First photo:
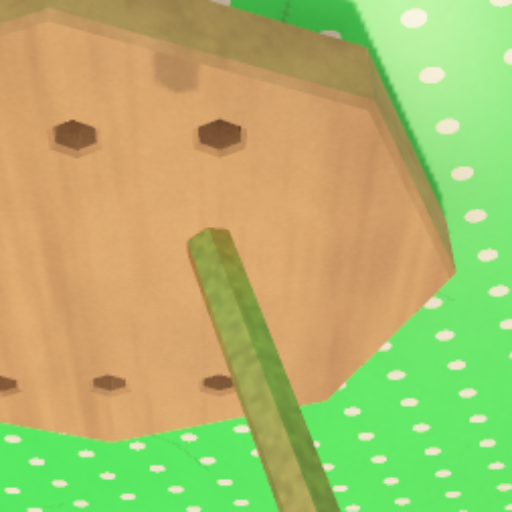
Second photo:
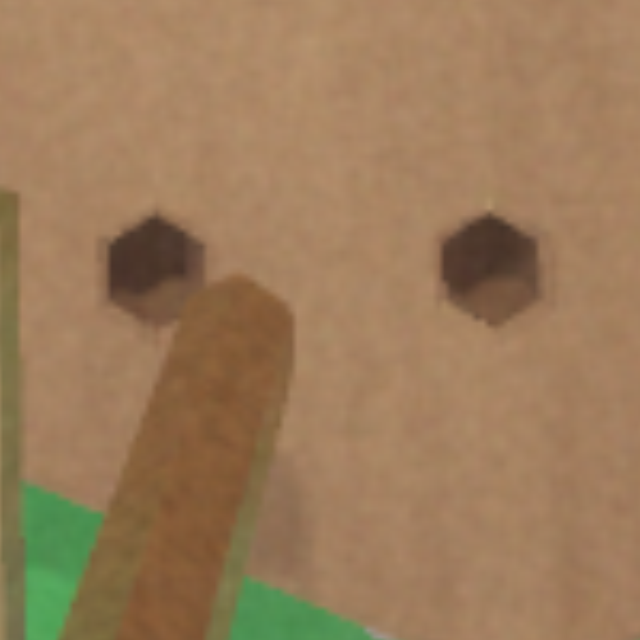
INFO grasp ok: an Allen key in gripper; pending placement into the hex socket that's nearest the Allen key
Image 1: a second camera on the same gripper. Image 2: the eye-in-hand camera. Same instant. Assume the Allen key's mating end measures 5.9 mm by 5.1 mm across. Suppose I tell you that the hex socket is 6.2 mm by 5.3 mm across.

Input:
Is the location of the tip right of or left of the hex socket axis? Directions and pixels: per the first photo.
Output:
Left
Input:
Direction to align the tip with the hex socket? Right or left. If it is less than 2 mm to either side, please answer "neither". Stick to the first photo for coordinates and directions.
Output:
neither
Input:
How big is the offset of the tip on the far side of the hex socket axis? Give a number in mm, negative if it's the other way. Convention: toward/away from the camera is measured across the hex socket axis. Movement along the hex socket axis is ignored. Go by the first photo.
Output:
1.4
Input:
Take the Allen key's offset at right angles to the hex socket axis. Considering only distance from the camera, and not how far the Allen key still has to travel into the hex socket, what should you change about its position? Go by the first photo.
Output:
Move it closer to the camera
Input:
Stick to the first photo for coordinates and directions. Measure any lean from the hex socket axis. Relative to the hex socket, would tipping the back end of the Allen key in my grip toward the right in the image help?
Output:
No
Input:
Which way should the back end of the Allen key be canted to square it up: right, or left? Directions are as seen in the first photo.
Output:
It should be canted left.
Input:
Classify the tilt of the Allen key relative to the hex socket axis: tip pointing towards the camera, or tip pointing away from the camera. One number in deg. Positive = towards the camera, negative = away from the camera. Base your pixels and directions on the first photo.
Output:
-1
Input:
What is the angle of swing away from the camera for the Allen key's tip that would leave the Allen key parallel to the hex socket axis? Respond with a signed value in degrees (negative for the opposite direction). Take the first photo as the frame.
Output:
-1
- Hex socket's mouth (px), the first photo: [219, 138]
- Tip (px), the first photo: [207, 240]
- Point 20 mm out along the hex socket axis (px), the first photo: [221, 278]
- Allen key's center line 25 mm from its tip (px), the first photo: [282, 439]
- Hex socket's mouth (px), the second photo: [159, 276]
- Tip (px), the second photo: [241, 330]
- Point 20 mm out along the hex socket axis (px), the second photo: [236, 402]
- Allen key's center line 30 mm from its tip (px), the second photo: [165, 576]
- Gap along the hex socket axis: 14.0 mm
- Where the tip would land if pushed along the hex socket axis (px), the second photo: [187, 248]
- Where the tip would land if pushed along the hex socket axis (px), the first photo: [207, 146]
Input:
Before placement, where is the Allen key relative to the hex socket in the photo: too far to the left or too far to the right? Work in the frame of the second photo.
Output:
It's too far to the right.
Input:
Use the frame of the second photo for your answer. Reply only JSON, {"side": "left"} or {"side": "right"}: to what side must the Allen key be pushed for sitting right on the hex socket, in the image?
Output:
{"side": "left"}
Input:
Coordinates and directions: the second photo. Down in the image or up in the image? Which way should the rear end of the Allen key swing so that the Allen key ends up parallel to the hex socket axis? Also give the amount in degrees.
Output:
Up, 1°
